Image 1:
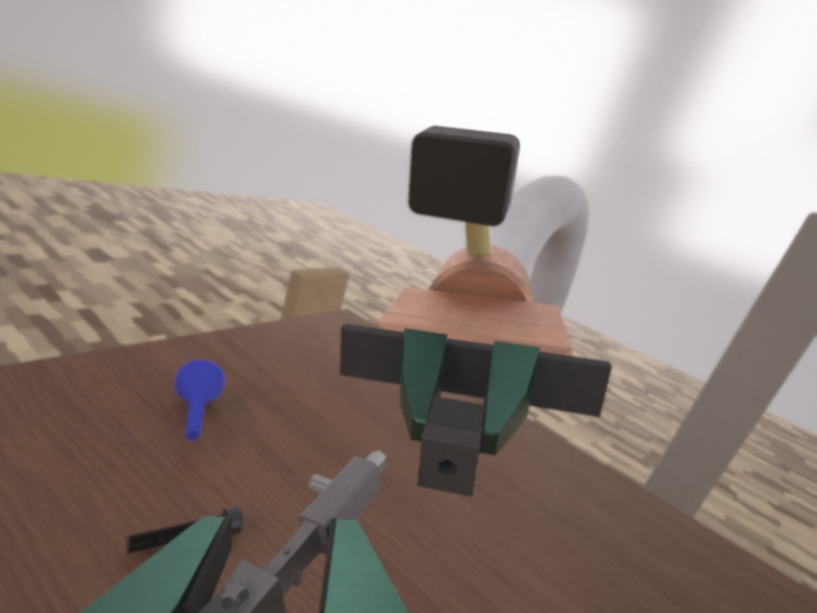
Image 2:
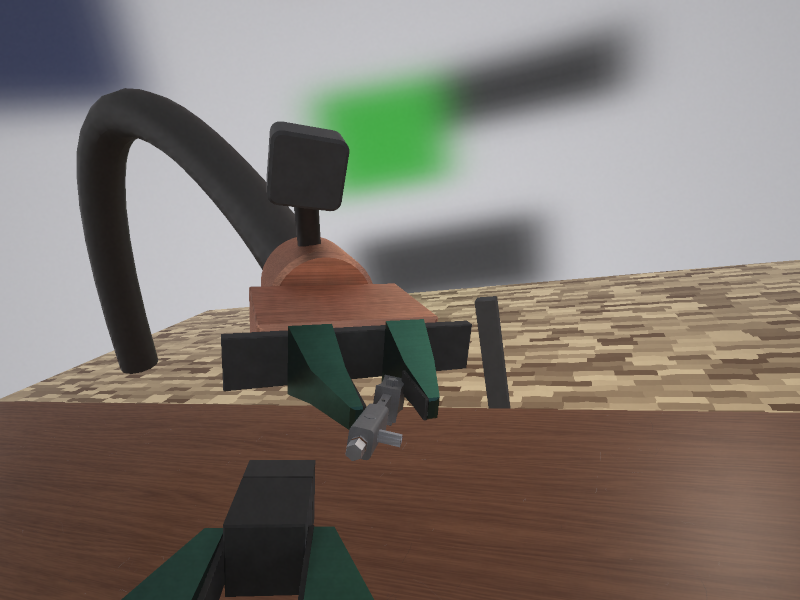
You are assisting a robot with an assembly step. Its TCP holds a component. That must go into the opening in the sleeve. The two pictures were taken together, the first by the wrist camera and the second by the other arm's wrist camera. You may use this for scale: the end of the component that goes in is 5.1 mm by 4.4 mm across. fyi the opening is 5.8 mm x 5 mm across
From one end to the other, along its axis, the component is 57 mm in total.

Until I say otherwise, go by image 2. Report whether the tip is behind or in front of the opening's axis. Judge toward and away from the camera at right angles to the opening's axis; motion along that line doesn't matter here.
in front
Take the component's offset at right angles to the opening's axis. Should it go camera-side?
No.
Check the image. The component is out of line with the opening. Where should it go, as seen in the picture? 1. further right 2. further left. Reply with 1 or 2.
2
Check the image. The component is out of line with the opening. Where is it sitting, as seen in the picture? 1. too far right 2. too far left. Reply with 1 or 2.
1
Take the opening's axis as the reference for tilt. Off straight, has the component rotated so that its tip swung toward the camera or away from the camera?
Toward the camera
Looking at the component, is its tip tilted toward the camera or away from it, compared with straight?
toward
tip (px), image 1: (379, 458)
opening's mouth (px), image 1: (447, 468)
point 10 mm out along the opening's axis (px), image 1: (442, 492)
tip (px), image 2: (353, 452)
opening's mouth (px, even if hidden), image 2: (282, 488)
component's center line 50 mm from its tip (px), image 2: (390, 397)
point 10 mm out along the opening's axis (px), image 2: (288, 466)
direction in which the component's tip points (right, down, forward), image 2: [-0.19, 0.10, -0.98]
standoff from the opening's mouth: 8 mm
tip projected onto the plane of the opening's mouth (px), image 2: (353, 470)
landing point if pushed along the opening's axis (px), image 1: (387, 440)
